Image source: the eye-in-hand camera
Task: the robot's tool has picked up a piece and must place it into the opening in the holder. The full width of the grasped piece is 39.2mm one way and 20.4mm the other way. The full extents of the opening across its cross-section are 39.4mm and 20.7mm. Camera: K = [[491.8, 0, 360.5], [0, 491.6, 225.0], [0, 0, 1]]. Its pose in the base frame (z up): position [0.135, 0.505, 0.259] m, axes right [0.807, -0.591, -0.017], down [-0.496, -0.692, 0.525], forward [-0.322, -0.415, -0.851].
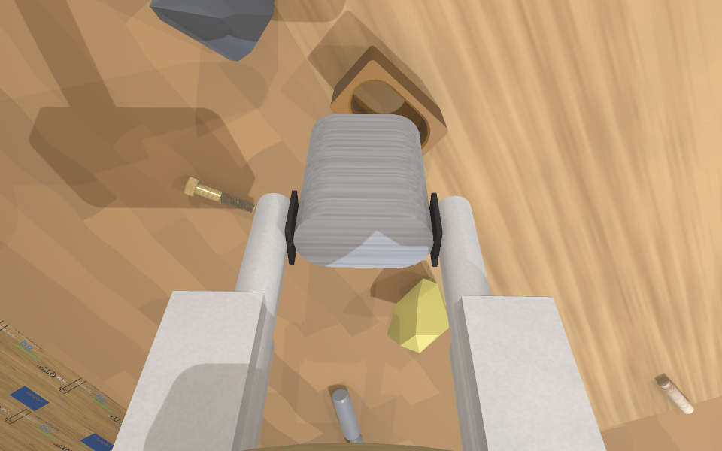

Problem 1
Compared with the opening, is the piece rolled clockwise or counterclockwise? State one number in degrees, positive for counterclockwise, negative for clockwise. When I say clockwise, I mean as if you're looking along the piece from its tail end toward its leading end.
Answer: 41
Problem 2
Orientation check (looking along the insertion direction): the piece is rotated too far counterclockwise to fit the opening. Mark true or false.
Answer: True
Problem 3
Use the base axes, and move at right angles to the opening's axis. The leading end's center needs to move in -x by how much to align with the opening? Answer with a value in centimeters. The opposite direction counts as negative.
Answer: -0.4
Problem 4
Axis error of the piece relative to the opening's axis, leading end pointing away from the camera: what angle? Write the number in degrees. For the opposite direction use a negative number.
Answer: -11
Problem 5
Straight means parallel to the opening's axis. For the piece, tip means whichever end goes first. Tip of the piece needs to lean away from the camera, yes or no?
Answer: Yes
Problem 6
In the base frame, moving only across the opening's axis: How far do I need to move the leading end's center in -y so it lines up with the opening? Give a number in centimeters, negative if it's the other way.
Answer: 1.3
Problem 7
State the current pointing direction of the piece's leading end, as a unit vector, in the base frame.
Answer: [0.11, 0.15, -0.98]
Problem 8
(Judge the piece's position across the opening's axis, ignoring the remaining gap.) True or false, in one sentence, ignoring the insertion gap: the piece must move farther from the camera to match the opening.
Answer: True, it must move farther from the camera.
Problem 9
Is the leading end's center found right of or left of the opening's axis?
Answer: left
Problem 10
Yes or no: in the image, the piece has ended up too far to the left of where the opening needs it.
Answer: Yes
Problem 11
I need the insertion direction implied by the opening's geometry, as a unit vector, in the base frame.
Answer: [0.00, 0.00, -1.00]
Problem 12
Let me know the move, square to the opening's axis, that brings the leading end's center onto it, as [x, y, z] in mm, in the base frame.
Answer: [3.6, -12.9, 0.0]
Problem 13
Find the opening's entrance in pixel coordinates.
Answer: [389, 119]
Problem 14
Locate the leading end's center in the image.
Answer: [365, 139]
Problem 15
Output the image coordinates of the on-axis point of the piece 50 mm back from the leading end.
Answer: [363, 235]
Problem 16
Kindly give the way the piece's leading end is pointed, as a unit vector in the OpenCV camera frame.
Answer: [0.01, -0.68, 0.74]
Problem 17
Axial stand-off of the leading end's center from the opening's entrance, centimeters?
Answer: 4.4 cm
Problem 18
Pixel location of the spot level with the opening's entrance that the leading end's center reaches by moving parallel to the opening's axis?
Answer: [366, 100]
